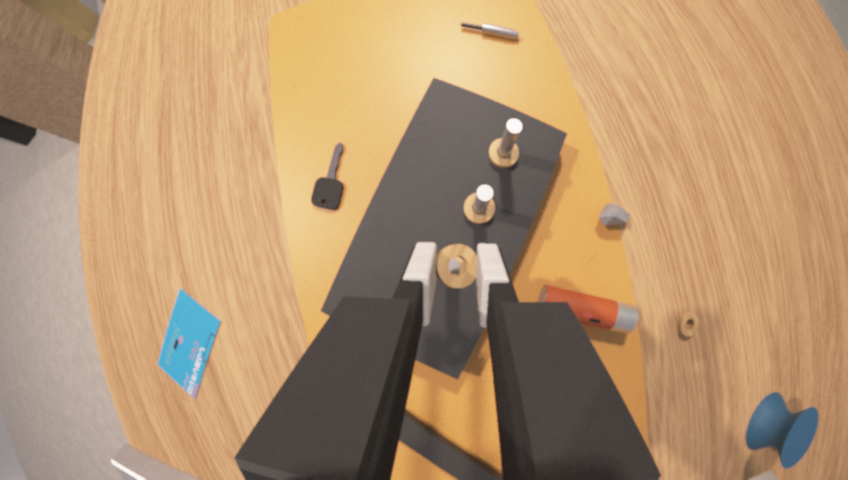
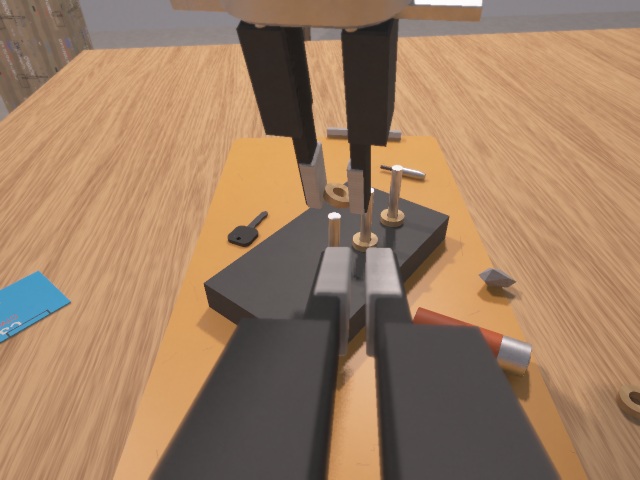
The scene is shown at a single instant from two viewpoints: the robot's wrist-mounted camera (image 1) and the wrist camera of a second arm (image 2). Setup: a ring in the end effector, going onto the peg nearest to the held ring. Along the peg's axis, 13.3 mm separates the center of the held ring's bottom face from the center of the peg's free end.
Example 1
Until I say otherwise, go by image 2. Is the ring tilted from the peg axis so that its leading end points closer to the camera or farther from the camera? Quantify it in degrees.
Farther, 3.2°
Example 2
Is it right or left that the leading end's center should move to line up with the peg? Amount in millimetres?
Left, 1.6 mm
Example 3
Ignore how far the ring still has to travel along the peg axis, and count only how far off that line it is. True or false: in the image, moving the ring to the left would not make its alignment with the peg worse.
True
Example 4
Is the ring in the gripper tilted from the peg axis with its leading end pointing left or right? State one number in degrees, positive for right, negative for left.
-18.0
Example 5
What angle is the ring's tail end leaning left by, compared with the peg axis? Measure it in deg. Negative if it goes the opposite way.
-18.0
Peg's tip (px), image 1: (451, 266)
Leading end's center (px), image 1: (454, 266)
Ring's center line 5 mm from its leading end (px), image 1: (458, 266)
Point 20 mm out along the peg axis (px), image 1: (450, 265)
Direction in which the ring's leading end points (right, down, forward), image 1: [-0.23, 0.08, 0.97]
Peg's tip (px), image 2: (334, 216)
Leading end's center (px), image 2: (336, 198)
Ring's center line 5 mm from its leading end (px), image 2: (339, 192)
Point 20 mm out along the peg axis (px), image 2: (334, 189)
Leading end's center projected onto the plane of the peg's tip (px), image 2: (336, 216)
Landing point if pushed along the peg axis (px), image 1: (454, 266)
